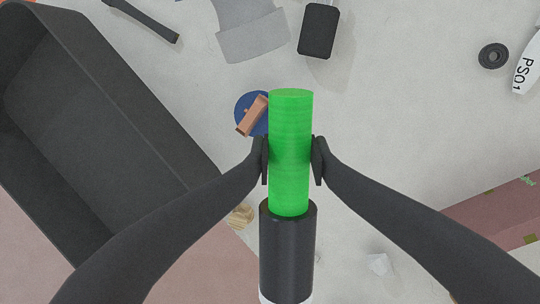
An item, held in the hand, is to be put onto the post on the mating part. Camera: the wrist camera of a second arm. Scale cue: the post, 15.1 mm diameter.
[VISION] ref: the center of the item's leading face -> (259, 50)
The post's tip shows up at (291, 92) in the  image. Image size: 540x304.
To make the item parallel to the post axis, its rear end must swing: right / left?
Right
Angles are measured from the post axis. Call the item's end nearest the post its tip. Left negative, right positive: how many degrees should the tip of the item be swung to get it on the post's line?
-20°
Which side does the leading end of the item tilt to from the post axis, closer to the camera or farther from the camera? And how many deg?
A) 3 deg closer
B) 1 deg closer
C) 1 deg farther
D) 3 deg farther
D
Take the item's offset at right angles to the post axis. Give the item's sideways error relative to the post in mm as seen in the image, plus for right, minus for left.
-10.8 mm
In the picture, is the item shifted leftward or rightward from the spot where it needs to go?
It's shifted leftward.
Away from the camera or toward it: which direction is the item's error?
Away from the camera.
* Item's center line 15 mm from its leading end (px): (243, 6)
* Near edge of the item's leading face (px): (258, 56)
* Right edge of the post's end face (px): (313, 92)
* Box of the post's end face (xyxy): [268, 88, 313, 97]
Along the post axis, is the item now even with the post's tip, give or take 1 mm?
No
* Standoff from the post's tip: 12.9 mm
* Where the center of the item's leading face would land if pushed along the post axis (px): (259, 87)
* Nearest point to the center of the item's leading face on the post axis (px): (292, 53)
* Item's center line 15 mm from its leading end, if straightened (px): (259, 3)
